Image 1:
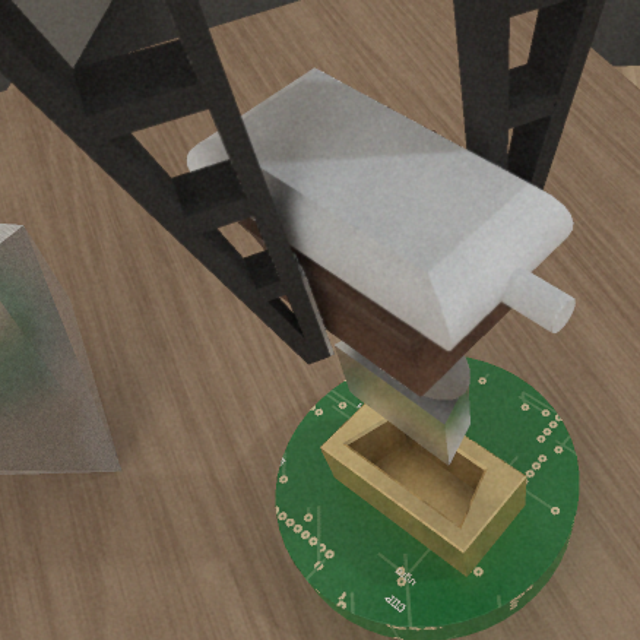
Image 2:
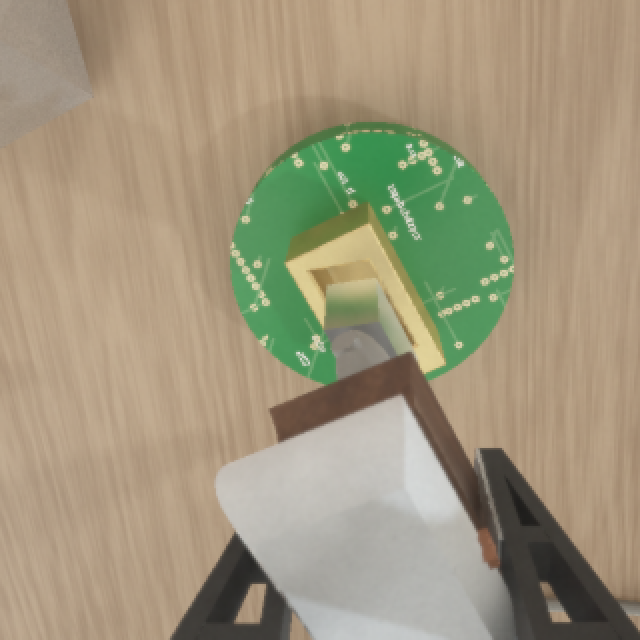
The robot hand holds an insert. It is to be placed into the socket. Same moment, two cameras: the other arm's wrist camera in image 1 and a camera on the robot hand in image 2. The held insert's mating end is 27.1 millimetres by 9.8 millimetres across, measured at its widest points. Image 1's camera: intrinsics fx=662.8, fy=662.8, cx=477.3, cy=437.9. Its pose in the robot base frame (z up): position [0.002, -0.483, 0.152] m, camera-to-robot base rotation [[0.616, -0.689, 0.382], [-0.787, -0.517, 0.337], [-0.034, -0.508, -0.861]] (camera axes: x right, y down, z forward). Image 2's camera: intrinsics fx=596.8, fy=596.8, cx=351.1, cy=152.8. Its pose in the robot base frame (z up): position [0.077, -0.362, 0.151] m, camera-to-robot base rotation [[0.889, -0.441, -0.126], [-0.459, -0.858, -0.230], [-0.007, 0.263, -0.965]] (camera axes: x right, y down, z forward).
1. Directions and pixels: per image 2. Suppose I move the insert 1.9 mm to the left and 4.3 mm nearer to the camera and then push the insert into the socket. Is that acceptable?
Not yet. That move goes the wrong way. Move the insert 1.9 mm to the left and 4.3 mm further from the camera. Then slide it straight in.
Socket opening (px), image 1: [421, 460]
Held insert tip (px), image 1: [414, 413]
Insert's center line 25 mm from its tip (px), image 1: [400, 338]
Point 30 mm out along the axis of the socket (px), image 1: [402, 379]
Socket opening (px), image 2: [367, 315]
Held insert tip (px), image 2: [376, 325]
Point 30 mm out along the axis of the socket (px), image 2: [370, 402]
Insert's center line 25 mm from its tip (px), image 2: [382, 408]
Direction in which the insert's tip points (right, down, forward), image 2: [0.00, -0.29, 0.96]
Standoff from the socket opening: 11.2 mm
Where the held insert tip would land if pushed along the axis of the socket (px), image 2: [374, 298]
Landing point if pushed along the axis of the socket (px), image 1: [420, 441]
